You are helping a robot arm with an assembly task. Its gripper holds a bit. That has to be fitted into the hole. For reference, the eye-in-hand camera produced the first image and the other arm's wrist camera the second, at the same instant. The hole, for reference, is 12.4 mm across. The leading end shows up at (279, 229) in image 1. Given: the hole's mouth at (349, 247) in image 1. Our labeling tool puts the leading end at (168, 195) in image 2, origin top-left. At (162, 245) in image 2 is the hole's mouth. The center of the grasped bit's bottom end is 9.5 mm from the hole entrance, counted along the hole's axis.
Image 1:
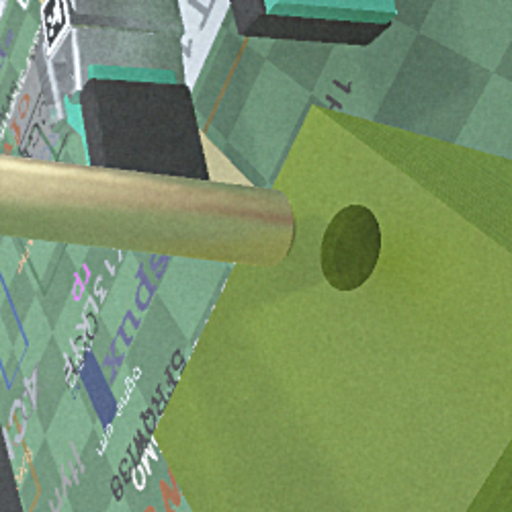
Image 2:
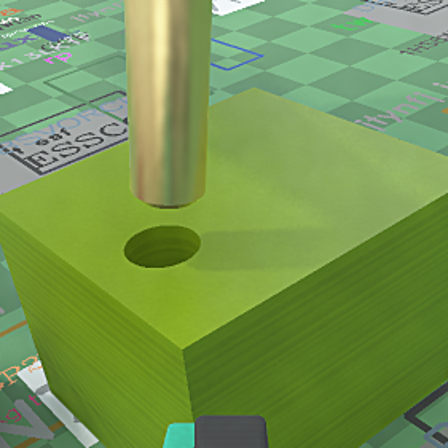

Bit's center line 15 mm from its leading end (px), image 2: (168, 91)
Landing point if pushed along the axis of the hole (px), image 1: (337, 243)
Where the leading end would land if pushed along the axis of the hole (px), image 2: (176, 249)

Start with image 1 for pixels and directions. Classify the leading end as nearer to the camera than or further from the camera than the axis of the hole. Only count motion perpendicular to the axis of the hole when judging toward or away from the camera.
Further

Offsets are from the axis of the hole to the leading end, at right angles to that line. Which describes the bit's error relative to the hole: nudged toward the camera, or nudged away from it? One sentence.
It's nudged away from the camera.
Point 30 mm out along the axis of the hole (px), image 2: (130, 49)

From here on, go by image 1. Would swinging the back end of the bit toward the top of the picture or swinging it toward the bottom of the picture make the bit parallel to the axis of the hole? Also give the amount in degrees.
6.7° up
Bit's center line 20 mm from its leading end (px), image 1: (144, 212)

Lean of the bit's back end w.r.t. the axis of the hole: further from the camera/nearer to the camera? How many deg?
4.8° further

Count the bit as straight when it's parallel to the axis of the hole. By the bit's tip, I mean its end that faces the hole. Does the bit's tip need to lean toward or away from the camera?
It needs to lean away from the camera.
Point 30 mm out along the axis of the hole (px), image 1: (157, 199)

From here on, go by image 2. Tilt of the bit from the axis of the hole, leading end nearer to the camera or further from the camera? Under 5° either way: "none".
none

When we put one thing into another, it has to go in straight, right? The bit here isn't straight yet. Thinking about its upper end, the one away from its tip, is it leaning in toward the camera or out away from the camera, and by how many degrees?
Out away from the camera, 2.5 degrees.

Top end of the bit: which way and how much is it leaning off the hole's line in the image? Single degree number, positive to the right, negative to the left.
7.9°
